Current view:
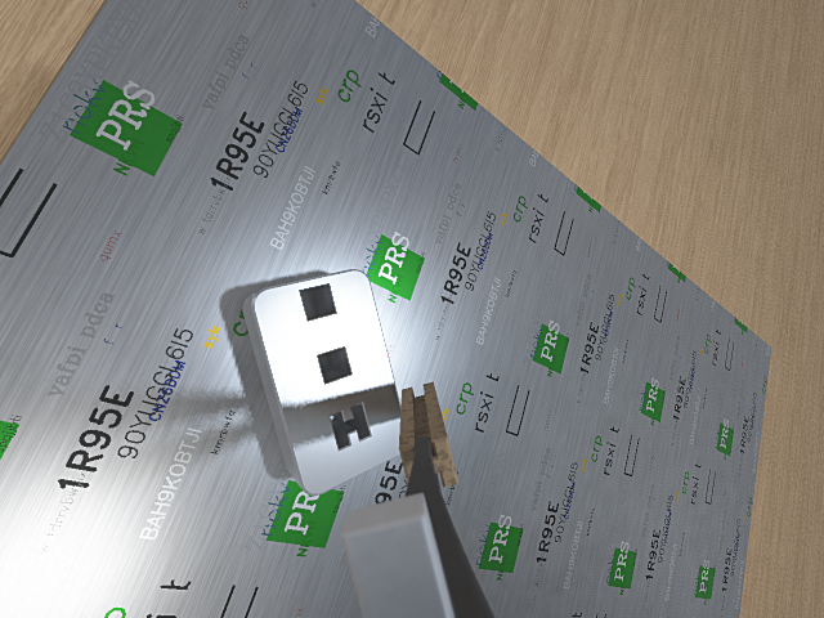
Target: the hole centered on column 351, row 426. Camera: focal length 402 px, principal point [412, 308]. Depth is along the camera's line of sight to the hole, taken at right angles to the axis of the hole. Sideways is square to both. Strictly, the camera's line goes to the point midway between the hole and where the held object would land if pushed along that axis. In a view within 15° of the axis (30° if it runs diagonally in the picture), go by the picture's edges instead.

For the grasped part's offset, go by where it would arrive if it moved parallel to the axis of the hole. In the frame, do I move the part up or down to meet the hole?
down
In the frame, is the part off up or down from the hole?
up
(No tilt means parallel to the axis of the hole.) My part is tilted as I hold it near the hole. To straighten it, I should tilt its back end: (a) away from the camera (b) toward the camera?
a
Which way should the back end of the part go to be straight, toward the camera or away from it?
Away from the camera, by 24.1°.
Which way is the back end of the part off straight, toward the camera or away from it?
Toward the camera, by 24.1°.
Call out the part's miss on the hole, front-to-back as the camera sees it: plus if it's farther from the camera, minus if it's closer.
+35 mm
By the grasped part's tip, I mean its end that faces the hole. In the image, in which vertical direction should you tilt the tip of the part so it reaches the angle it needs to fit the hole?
Down
